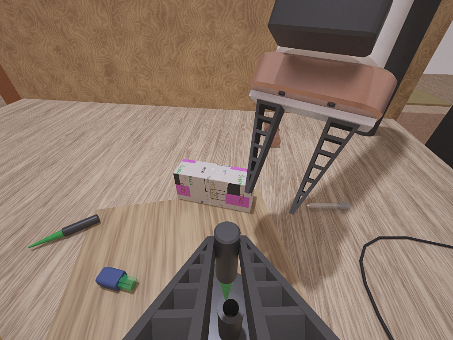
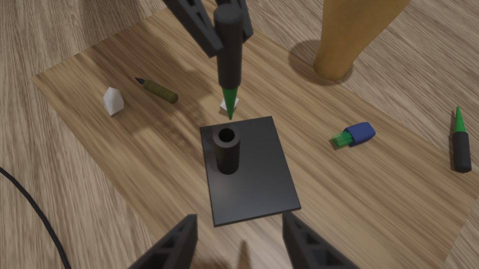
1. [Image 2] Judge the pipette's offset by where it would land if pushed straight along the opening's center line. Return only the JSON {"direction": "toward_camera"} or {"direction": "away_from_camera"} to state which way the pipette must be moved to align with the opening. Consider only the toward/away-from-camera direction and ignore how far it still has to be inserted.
{"direction": "toward_camera"}

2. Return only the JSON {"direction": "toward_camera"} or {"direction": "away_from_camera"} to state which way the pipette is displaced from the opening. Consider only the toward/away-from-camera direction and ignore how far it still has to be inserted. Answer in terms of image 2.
{"direction": "away_from_camera"}

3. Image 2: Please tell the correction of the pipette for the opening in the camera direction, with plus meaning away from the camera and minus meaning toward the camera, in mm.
-2.1 mm

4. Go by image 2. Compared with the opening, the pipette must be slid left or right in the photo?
Left

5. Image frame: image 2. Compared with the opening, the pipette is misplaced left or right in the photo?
Right
